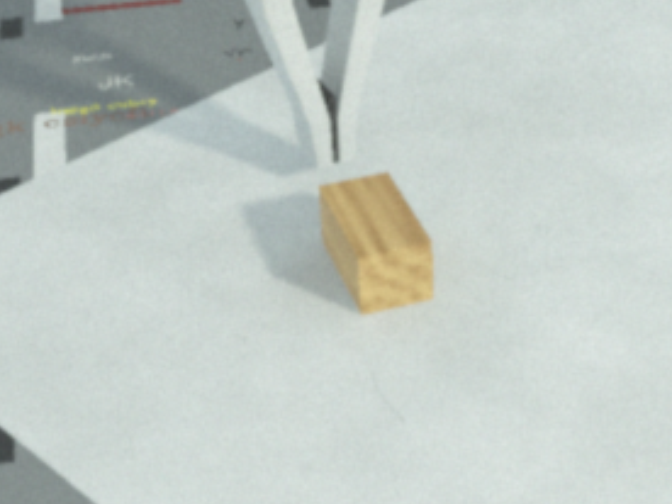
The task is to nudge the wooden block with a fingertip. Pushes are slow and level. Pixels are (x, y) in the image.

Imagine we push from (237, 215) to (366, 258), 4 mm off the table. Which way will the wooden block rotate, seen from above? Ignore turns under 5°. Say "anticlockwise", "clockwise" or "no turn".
clockwise
